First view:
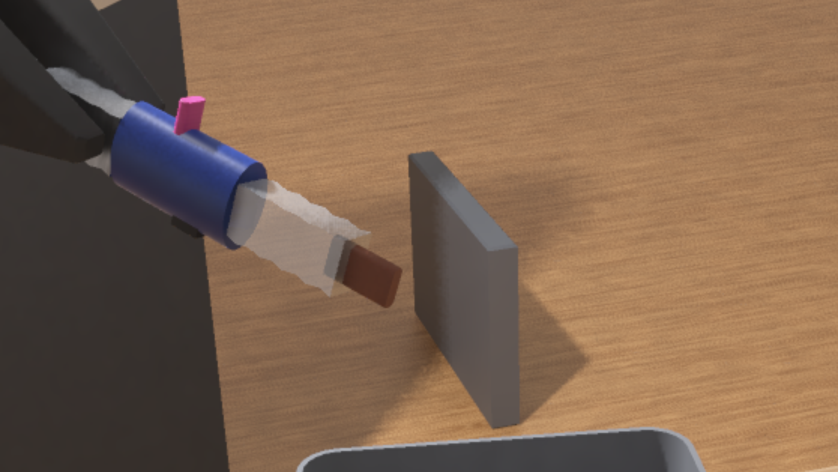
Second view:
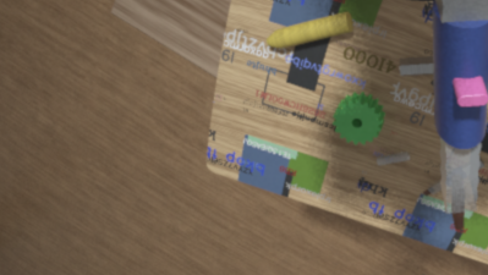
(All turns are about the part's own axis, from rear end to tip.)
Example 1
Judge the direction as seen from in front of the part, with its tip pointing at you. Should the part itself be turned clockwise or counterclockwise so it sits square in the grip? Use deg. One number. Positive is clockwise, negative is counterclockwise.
-11

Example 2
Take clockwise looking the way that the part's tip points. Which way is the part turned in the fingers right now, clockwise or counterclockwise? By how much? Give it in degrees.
Counterclockwise, 11 degrees

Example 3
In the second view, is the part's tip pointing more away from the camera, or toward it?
Away
